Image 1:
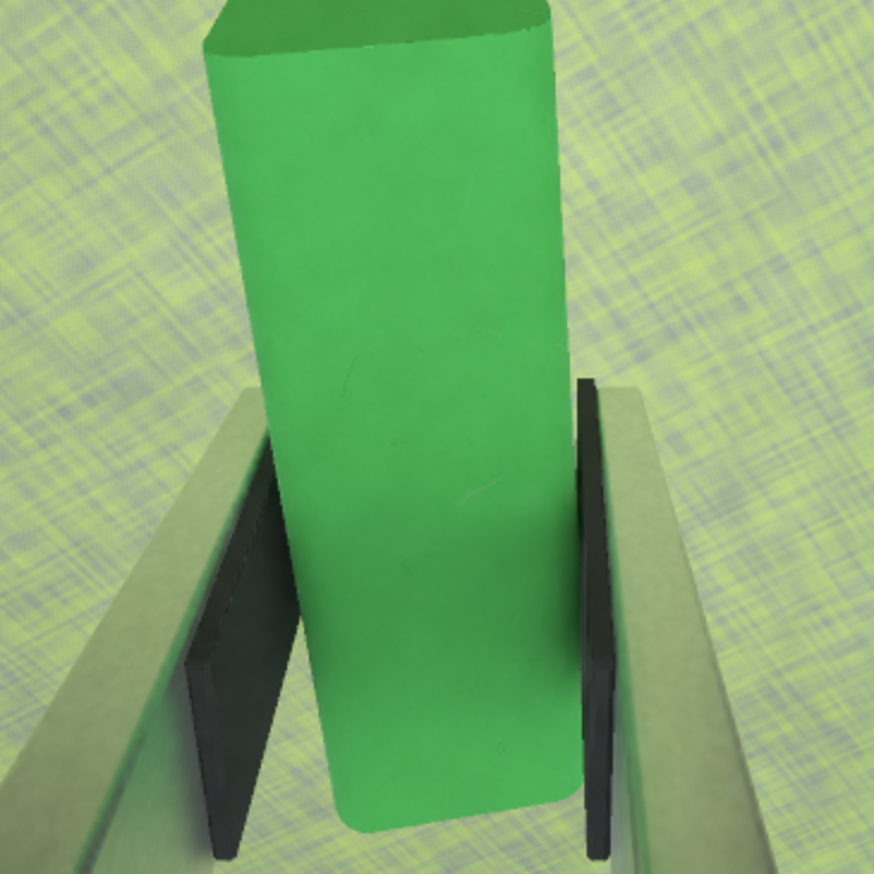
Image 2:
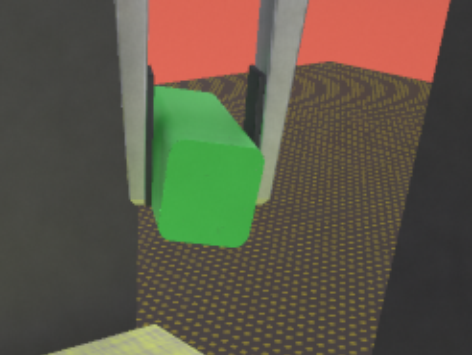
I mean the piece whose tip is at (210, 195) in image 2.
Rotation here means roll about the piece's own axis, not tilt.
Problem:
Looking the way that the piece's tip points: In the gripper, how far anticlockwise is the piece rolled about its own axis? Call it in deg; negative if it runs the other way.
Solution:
+7
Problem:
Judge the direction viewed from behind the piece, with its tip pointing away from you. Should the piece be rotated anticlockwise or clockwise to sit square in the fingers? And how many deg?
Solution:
clockwise, 7°
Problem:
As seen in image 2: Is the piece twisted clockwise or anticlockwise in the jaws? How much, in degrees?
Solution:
clockwise, 7°
